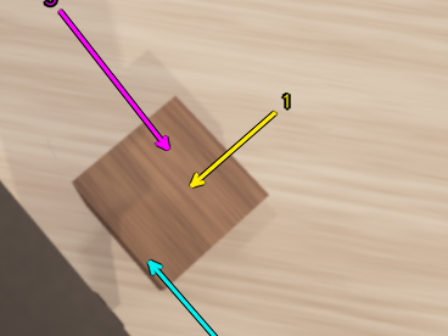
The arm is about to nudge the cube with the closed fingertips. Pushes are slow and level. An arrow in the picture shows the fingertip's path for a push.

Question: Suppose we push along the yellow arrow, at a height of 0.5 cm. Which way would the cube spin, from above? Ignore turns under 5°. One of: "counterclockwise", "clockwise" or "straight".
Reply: straight
